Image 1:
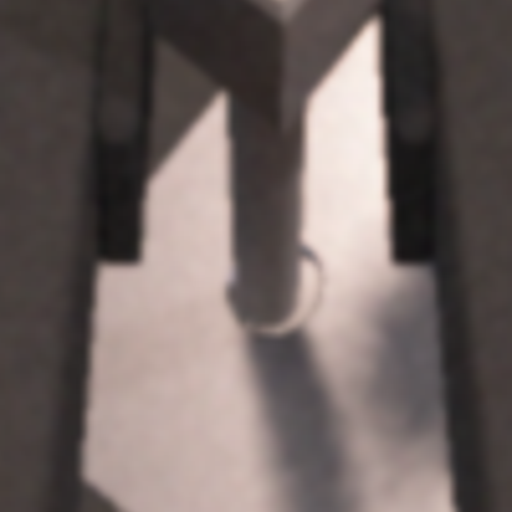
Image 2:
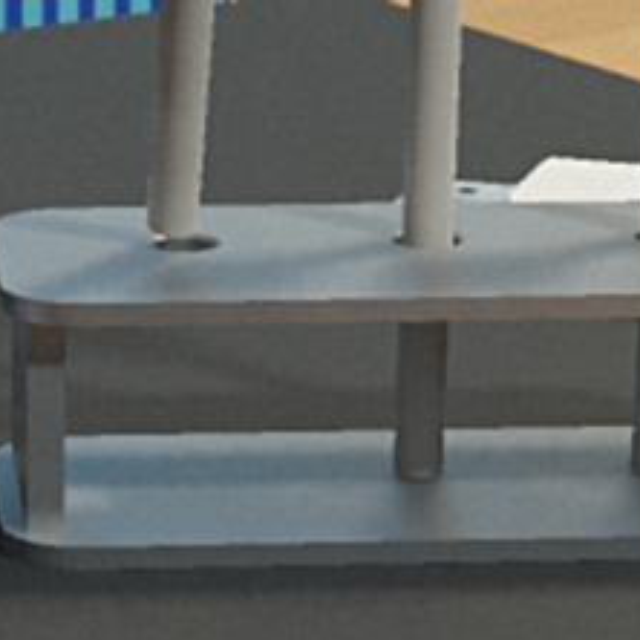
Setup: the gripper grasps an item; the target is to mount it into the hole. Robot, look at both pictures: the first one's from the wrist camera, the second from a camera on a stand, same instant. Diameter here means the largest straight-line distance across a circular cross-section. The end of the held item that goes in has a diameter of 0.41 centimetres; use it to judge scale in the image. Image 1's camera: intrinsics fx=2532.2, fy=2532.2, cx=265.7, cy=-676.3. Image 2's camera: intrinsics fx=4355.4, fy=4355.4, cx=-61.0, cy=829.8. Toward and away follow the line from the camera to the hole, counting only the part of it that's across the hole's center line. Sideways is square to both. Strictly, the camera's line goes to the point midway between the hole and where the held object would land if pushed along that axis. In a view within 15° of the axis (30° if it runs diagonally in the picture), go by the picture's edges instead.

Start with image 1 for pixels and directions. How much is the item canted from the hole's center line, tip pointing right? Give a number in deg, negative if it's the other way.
-8

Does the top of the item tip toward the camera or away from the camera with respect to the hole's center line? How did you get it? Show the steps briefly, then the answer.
Tip at [266, 295]
30 mm back along its center line: [266, 142]
If it were straight, that would be at [119, 47]
The difference has a component of 143.2 px toward the camera
At about 16.78 px/mm, that's 143.2 / 16.78 = 8.5 mm
Its top leans asin(8.5 / 30) = 16° that way, so its tip points away from the camera
Answer: Toward

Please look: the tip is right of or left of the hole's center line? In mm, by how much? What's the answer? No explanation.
0.7 mm left

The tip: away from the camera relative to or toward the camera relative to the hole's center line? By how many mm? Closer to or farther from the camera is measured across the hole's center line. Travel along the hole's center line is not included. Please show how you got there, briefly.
Image 1: tip at [266, 295], hole at [274, 285]
Image 2: tip at [171, 224], hole at [183, 242]
Let g be the gap along the axis, d the offset away from image 1's camera, and s the offset to the right in image 1
s ≈ -0.7 mm
In image 1 it looks -0.2 mm out along the axis: 0.48 g + 0.88 d = -0.2
In image 2 it looks 1.4 mm out along the axis: 0.97 g + 0.25 d - 0.07 s = 1.4
Solving: g = 1.7 mm, d = -1.1 mm
Answer: 1.1 mm toward
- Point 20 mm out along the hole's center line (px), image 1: [183, 130]
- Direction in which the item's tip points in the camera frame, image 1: [0.00, 0.57, 0.82]
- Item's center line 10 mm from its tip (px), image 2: [179, 116]
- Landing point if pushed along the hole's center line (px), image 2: [171, 245]
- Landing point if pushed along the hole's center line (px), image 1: [274, 307]
